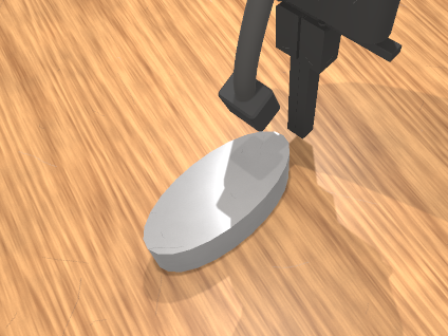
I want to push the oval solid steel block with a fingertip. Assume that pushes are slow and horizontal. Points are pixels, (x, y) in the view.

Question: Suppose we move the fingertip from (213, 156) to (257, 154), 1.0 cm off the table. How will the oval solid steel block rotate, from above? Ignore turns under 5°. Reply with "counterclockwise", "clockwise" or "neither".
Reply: clockwise

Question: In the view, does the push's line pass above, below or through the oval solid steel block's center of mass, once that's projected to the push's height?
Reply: Above it

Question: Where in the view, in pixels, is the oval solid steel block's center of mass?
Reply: (222, 200)

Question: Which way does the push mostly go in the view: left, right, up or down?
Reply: right
